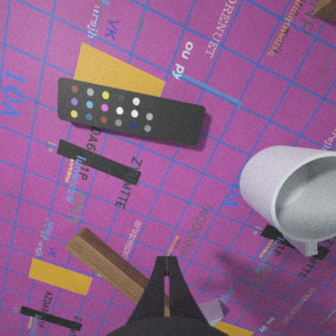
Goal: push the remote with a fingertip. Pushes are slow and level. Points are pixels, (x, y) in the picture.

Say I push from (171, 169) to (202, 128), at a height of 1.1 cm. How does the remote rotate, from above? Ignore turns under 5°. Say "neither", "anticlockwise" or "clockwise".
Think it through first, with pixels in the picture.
In the picture, it goes mostly up.
The center of mass is at (132, 113).
The push's line passes right of the center of mass.
Pushing up, right of the center of mass, turns it counterclockwise.
Answer: anticlockwise
